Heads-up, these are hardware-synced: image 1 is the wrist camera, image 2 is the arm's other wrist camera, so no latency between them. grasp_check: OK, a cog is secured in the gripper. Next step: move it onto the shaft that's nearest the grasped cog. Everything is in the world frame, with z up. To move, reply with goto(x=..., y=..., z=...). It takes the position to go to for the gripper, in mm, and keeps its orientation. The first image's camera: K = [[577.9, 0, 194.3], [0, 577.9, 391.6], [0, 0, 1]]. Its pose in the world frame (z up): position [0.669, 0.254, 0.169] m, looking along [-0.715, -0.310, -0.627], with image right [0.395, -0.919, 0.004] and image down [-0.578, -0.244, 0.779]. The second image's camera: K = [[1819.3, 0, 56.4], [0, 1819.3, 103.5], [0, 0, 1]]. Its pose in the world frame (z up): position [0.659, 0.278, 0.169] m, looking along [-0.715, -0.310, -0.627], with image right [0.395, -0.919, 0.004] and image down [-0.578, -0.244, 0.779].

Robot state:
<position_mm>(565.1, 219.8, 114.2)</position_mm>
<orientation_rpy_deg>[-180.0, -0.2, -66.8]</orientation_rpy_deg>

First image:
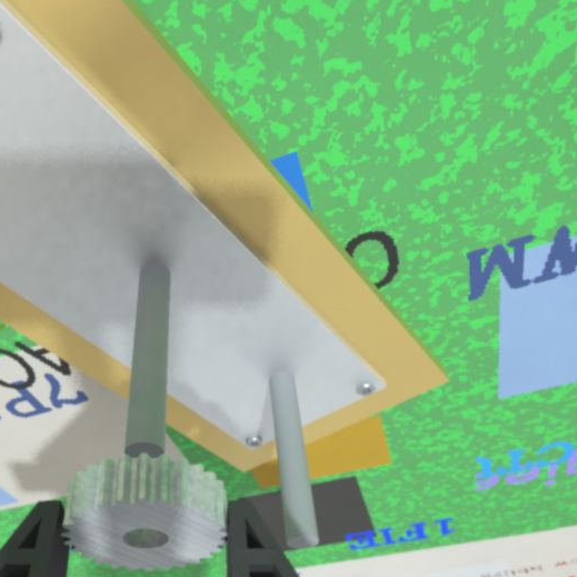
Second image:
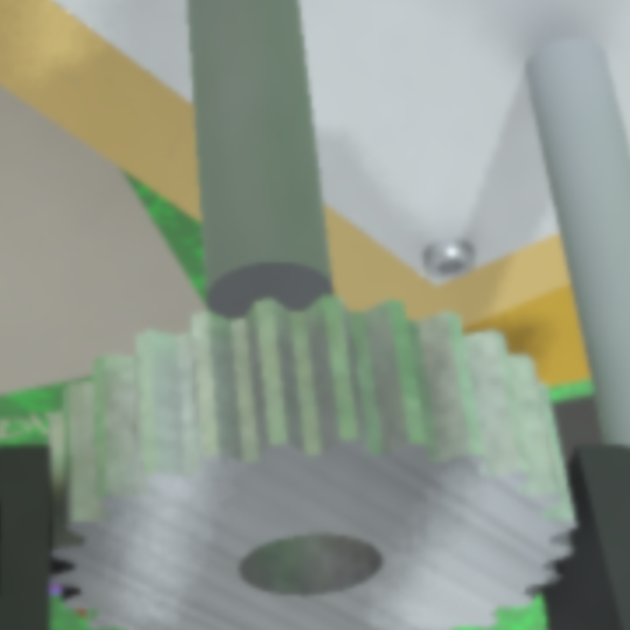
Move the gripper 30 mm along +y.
goto(x=565.1, y=249.8, z=114.2)
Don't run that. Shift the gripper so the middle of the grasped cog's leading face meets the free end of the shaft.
goto(x=565.6, y=221.2, z=104.2)
